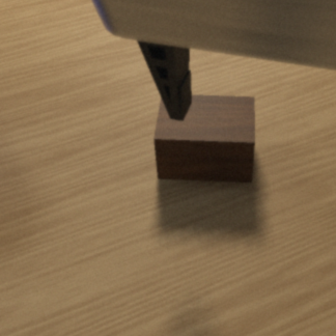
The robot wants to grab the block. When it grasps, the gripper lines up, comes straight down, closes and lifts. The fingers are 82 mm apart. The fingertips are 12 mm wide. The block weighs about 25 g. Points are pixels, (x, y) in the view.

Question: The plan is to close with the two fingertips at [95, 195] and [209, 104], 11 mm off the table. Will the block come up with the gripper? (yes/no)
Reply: no
